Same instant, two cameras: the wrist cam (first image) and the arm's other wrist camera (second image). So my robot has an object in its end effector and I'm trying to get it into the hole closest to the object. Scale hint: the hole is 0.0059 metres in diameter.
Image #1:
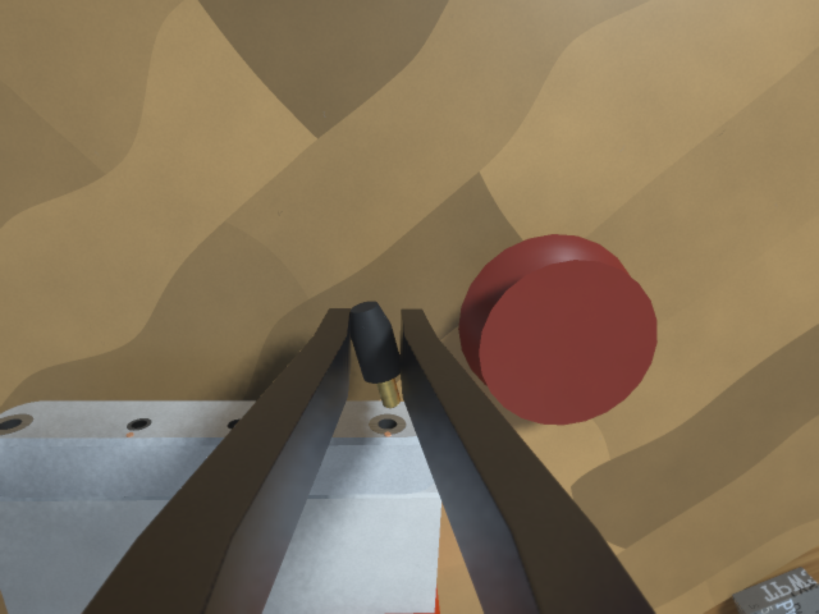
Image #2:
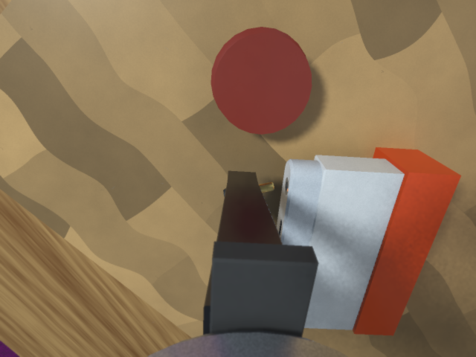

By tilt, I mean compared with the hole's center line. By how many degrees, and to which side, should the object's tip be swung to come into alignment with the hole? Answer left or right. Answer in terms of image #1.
15 degrees, left

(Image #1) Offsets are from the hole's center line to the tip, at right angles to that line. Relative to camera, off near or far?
Near

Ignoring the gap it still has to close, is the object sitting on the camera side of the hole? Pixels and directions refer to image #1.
Yes

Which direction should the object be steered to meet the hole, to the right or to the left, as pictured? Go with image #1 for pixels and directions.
It should be steered to the left.

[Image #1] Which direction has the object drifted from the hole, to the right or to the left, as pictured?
It has drifted to the right.
